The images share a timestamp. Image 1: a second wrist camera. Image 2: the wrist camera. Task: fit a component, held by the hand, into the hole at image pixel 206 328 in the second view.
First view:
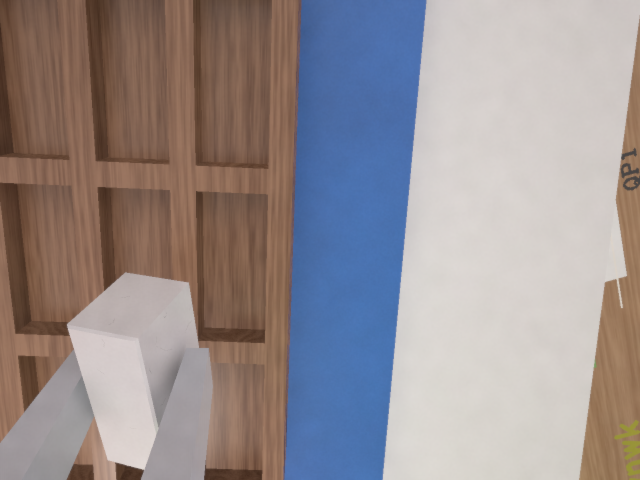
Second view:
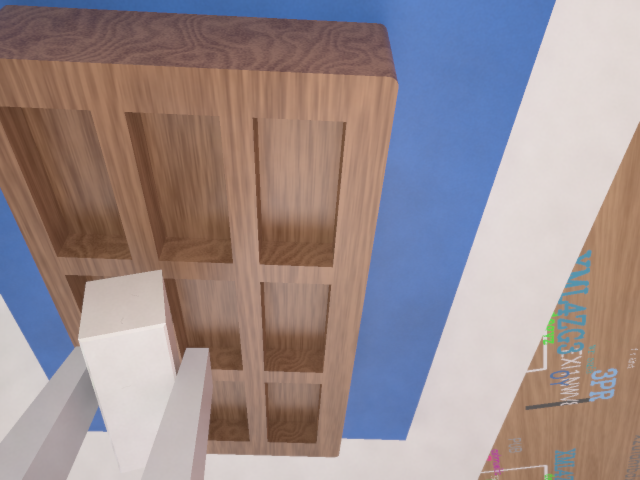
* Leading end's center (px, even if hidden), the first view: (170, 344)
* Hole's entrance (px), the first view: (137, 266)
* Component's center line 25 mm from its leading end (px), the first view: (121, 404)
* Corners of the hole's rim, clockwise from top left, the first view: (97, 186), (170, 190), (174, 339), (107, 337)
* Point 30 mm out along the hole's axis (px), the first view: (102, 301)
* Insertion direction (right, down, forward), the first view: [-0.01, -0.27, 0.96]
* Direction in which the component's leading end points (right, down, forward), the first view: [0.28, -0.47, 0.84]
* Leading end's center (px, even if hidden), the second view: (140, 341)
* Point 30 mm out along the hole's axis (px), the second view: (191, 408)
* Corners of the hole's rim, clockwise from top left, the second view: (162, 278), (234, 280), (243, 370), (183, 368)
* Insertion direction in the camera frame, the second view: [0.01, -0.69, 0.72]
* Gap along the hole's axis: 18.6 mm
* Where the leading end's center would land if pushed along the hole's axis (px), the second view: (154, 294)
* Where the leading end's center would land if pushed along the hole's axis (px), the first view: (185, 319)
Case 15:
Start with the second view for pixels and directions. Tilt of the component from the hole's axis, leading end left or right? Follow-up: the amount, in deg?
Left, 12 degrees
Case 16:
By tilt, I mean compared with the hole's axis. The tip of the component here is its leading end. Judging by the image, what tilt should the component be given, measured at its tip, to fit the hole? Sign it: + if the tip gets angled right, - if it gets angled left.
12°
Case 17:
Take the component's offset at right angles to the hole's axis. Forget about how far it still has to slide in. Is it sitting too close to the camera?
Yes
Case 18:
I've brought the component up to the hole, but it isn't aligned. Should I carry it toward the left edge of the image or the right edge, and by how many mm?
The right edge, 19.2 mm
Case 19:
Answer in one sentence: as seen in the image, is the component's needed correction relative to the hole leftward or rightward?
Its needed correction is rightward.
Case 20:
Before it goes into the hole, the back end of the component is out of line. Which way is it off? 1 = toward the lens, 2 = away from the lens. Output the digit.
1
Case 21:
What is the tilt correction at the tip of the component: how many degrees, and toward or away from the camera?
18° toward the camera
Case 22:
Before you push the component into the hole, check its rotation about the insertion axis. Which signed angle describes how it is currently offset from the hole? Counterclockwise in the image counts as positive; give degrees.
+2°
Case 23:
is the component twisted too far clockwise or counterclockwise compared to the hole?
counterclockwise
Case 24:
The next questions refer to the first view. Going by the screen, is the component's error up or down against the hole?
The error is down on the screen.
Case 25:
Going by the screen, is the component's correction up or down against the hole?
The correction is up on the screen.
